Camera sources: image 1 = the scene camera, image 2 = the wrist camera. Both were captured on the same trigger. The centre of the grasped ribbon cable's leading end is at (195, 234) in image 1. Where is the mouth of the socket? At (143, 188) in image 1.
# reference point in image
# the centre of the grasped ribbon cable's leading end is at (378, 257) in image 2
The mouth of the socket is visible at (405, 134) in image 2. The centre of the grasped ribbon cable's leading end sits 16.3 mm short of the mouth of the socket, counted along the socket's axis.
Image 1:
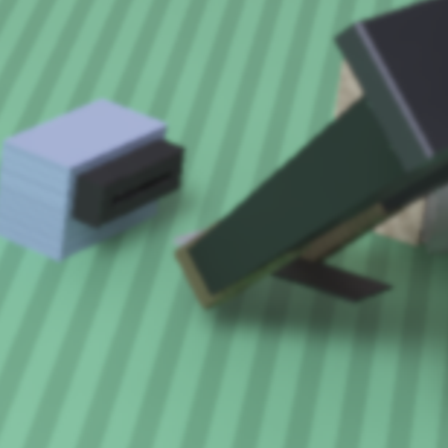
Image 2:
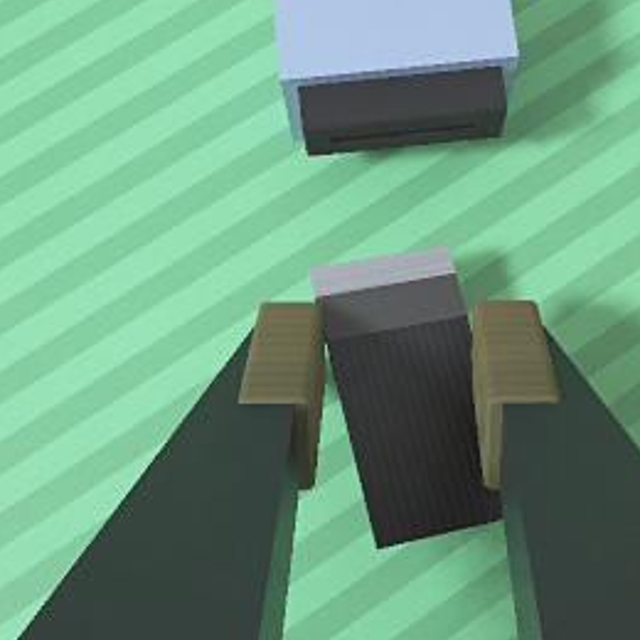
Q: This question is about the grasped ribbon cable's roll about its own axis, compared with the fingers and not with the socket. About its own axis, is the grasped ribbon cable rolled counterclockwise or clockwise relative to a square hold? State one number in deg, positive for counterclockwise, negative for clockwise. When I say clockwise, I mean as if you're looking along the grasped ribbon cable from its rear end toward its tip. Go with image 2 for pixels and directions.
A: -13

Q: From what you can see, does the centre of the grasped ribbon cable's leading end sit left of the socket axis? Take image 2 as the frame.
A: Yes

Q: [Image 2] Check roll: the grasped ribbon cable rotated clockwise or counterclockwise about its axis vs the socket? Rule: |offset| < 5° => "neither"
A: Clockwise

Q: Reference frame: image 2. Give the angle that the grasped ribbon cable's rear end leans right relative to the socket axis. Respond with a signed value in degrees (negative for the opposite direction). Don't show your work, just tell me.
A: 8

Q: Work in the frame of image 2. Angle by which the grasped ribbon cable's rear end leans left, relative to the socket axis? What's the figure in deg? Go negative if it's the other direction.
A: -8
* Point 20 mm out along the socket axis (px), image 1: (229, 223)
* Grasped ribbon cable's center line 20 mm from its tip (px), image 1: (292, 266)
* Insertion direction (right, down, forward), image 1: [-0.76, -0.33, 0.56]
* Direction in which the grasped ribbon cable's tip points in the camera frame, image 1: [-0.84, -0.29, 0.45]
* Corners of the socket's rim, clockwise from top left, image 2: (332, 139), (477, 124), (477, 129), (332, 144)
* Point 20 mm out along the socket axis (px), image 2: (422, 275)
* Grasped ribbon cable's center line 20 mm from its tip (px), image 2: (417, 403)
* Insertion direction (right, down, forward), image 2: [-0.11, -0.95, 0.30]
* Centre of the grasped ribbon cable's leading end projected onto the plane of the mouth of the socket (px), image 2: (366, 144)
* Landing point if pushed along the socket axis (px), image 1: (125, 205)
